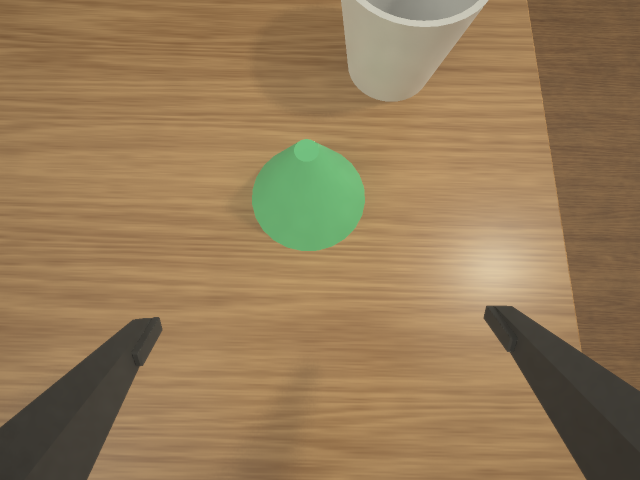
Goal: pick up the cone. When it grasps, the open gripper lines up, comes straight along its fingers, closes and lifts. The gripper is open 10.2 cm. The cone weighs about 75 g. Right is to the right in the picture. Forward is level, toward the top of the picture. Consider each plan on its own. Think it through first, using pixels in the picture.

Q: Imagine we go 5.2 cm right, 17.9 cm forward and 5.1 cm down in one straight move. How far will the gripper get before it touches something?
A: Path of the gripper's tip: (324, 317) to (410, 5)
Height above the table: 8.9 cm to 3.8 cm
Nothing is in the way.
Answer: All the way

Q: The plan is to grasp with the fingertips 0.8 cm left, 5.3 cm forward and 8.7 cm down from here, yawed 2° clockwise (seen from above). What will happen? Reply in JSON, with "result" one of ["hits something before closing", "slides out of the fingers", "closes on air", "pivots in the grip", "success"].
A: Open fingertips: (218, 229) and (393, 231)
Their height above the table: 0.2 cm
Way in: clear.
The fingers overlap it by 1.2 cm from their tips.
They meet a corner or a slope.
That's too steep for friction to hold.
Answer: {"result": "slides out of the fingers"}

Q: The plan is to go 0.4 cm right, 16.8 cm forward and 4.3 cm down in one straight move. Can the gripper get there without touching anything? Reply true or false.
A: Path of the gripper's tip: (324, 317) to (328, 6)
Height above the table: 8.9 cm to 4.7 cm
After 13.4 cm, a finger hits the cup at (432, 43).
Answer: false

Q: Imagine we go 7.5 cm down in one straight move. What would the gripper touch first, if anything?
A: Path of the gripper's tip: (324, 317) to (320, 323)
Height above the table: 8.9 cm to 1.5 cm
Nothing is in the way.
Answer: Nothing

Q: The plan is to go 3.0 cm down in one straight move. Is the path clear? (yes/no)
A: Path of the gripper's tip: (324, 317) to (322, 320)
Height above the table: 8.9 cm to 5.9 cm
Nothing is in the way.
Answer: yes
